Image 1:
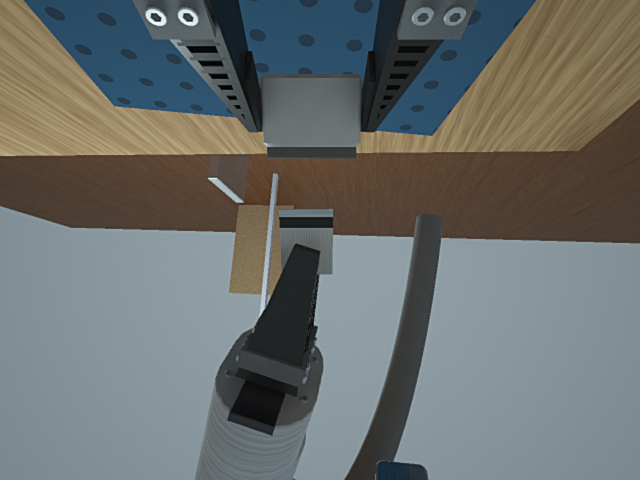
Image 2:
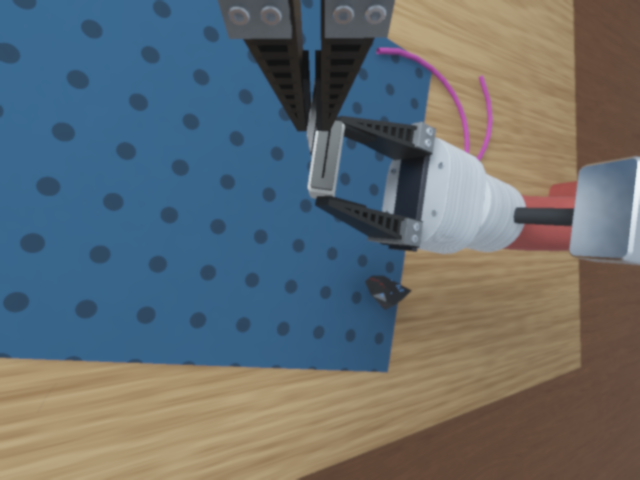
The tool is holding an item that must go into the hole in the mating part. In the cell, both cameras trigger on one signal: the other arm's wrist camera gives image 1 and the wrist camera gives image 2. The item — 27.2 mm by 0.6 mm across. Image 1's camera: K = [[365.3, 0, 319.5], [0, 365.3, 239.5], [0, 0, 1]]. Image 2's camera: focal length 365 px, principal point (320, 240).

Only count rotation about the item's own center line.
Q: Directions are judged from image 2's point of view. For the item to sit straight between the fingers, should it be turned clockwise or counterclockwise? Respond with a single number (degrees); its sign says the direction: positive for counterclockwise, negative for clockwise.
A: 8
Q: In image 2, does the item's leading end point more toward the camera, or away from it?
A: away
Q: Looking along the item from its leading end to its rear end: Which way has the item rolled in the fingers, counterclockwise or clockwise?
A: counterclockwise
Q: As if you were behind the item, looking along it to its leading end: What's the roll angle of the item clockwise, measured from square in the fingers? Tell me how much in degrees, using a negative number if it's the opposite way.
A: 8
